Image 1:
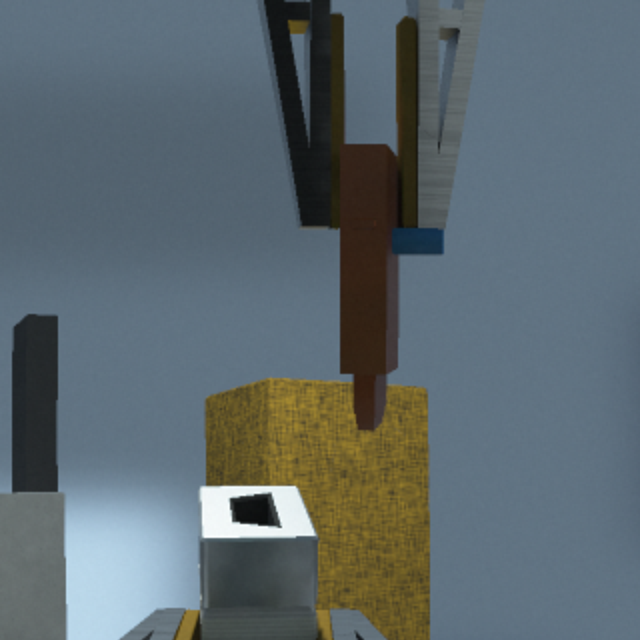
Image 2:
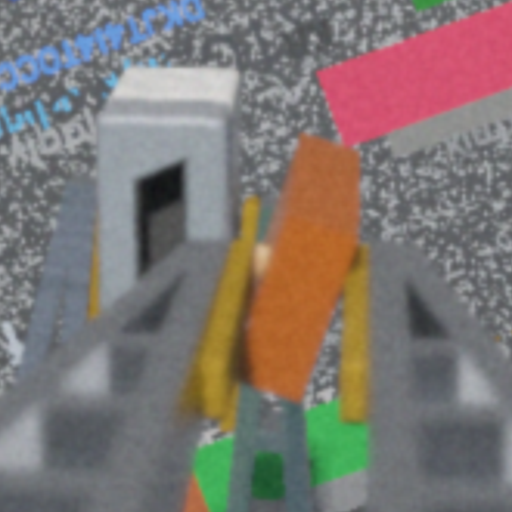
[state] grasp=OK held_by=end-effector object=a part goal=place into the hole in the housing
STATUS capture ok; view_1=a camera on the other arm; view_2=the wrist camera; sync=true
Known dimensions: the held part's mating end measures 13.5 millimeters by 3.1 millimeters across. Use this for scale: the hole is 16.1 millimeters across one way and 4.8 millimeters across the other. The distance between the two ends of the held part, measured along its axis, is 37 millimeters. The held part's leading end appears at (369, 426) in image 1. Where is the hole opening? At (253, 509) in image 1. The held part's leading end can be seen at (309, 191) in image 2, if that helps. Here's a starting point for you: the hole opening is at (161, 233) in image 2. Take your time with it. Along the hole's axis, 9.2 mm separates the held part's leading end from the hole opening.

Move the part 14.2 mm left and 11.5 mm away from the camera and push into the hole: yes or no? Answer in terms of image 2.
No. Swing the part's back end 3.5° away from the camera, pivoting on its tip. Roll it 17.0° counterclockwise, as seen from its back end. Then make that move, and push it straight in.
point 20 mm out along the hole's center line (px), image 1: (253, 354)
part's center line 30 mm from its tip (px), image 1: (370, 205)
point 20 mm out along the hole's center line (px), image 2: (137, 303)
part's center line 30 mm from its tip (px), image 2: (297, 282)
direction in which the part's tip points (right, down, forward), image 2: [0.01, -0.19, 0.98]
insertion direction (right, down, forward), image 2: [0.01, -0.26, 0.97]
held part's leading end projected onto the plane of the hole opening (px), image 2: (312, 164)
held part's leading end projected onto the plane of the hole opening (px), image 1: (368, 491)
